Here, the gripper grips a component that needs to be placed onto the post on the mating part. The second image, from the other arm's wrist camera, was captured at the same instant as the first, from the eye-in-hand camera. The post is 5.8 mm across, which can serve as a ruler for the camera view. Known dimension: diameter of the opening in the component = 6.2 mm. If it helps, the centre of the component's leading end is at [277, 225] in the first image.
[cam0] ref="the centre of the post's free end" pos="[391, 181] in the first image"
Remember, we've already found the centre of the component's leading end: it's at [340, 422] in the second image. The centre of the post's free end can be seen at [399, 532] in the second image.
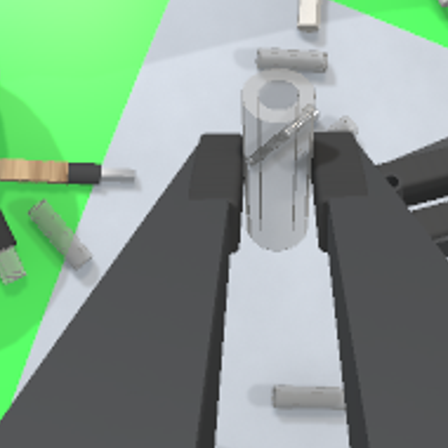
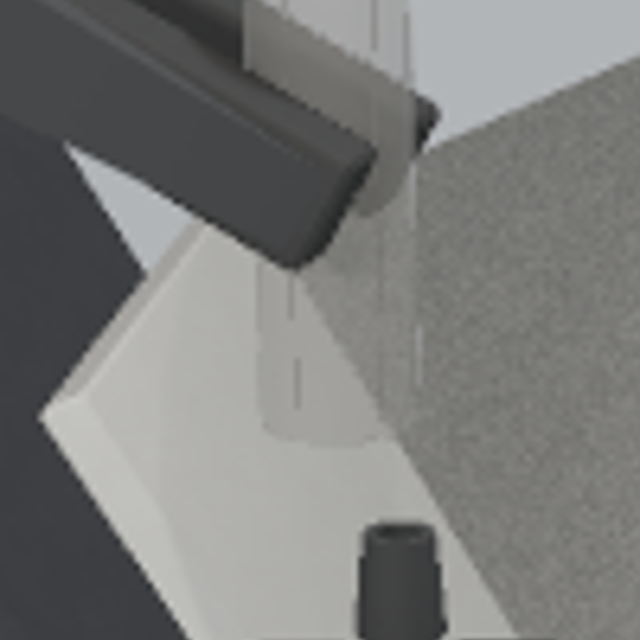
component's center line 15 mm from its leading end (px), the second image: [334, 216]
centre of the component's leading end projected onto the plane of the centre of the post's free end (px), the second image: [340, 425]
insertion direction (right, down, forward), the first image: [0.02, 0.68, 0.73]
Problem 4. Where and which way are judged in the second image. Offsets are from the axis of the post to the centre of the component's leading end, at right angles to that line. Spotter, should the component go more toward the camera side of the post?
Yes
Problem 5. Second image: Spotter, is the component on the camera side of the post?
No
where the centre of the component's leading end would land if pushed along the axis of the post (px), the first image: [277, 226]
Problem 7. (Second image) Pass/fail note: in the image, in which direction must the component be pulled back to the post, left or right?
Right
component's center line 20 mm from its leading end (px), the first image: [277, 158]
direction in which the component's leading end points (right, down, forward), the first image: [0.00, 0.68, 0.74]
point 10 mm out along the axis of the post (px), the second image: [396, 374]
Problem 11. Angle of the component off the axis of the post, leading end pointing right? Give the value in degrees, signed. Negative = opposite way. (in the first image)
-1
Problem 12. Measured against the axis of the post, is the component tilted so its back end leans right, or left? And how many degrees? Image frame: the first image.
1° right
